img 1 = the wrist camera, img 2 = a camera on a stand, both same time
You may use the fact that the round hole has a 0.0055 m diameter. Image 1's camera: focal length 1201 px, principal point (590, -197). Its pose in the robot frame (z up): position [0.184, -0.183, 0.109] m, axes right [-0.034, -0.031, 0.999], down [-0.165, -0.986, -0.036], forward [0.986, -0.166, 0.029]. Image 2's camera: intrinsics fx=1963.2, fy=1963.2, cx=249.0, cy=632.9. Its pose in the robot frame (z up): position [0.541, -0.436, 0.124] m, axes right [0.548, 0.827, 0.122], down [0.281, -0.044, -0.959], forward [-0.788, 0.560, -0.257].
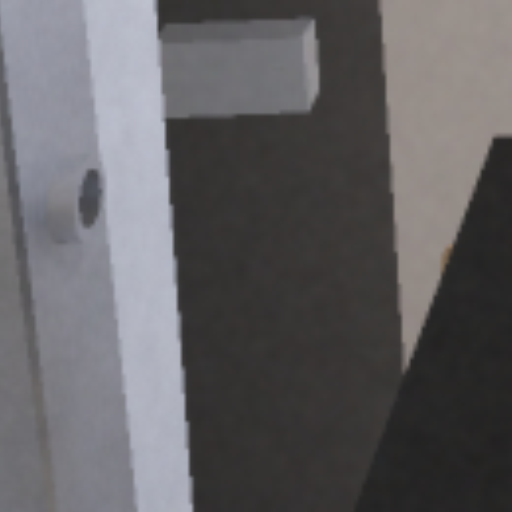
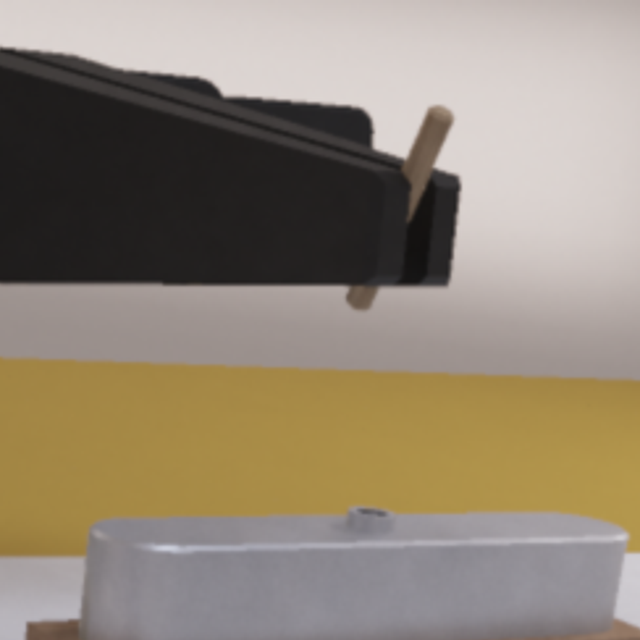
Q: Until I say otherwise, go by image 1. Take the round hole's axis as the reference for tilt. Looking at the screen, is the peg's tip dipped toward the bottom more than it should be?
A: Yes
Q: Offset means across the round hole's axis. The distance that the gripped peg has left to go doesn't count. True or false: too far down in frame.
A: True
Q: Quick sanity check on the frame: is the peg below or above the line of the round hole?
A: Below
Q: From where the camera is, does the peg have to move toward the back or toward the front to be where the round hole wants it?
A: front
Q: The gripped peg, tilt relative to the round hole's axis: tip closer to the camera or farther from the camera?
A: closer
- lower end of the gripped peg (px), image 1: (446, 270)
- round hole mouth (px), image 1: (90, 198)
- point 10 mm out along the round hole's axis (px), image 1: (195, 193)
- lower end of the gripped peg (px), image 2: (356, 305)
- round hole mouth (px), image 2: (372, 512)
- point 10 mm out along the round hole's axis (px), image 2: (381, 452)
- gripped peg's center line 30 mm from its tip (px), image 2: (430, 138)
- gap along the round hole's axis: 0.034 m
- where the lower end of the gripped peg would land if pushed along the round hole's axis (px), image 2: (328, 515)
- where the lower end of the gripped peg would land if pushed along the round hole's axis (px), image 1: (108, 286)
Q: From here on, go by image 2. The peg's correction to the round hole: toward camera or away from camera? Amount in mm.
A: Away from camera, 8 mm.
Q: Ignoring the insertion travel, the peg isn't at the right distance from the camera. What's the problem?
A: It's too close to the camera.
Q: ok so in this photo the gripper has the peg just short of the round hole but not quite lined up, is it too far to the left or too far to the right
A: too far to the left
